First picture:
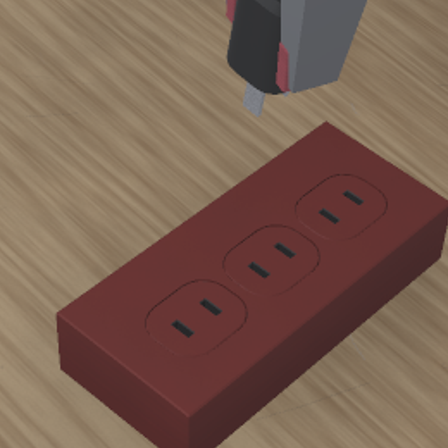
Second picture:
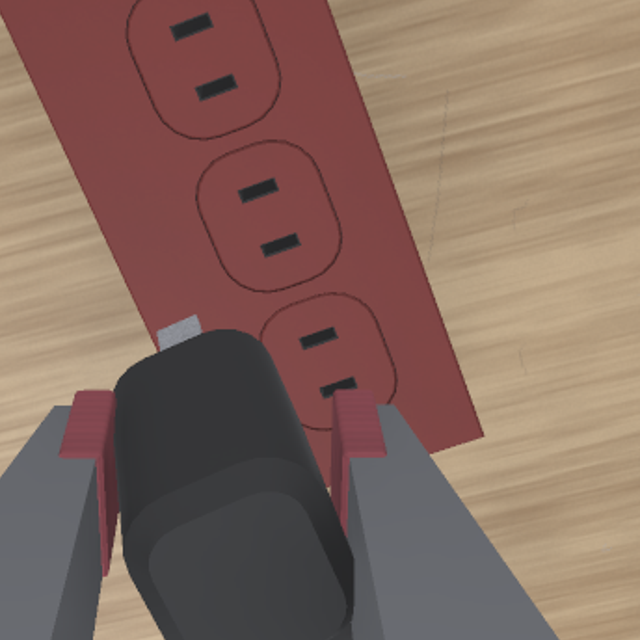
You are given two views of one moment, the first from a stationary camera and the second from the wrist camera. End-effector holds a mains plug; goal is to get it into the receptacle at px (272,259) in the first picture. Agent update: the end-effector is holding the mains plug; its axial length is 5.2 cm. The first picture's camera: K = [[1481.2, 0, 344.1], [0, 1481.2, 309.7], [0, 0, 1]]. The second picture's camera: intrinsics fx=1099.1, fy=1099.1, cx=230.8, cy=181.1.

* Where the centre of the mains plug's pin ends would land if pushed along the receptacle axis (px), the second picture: (204, 215)

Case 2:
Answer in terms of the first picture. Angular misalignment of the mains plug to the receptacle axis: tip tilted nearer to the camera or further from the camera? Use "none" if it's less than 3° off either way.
Further

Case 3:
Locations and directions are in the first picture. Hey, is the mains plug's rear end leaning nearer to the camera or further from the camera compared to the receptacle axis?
Nearer
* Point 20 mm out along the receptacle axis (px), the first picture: (275, 217)
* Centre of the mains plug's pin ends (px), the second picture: (194, 360)
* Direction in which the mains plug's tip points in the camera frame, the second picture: [-0.15, -0.31, 0.94]
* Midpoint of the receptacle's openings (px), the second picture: (269, 218)

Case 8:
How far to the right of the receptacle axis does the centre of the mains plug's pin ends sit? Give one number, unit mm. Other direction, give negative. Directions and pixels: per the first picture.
-6.0

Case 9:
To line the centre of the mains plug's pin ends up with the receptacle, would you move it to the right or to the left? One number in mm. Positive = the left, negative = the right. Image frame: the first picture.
-6.0
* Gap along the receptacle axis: 58.5 mm

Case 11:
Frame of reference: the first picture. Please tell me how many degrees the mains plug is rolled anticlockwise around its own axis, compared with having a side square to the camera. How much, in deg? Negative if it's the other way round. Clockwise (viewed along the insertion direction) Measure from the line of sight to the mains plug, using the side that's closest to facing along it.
-33
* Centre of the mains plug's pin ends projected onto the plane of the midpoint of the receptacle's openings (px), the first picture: (256, 233)

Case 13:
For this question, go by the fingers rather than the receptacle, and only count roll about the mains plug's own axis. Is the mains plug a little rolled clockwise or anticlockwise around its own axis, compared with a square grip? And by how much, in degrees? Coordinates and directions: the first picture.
Anticlockwise, 22°
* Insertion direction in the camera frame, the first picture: [-0.09, 0.65, 0.75]

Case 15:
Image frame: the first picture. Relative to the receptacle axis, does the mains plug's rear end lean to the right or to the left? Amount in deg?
Right, 6°

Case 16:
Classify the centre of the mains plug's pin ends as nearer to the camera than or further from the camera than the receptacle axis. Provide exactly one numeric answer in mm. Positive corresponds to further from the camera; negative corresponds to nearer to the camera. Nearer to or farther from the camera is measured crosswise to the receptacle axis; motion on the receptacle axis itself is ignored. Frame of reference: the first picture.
11.7

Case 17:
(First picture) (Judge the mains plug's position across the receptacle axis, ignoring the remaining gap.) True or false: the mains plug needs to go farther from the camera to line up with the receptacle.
False
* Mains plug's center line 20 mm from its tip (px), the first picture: (275, 55)
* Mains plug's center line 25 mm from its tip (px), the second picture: (216, 450)
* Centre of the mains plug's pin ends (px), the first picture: (265, 100)

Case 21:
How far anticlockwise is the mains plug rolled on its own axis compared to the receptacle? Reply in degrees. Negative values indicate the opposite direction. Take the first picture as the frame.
1

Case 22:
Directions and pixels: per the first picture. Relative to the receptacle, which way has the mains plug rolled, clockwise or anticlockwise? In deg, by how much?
Anticlockwise, 1°
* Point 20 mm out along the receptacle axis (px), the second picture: (272, 259)
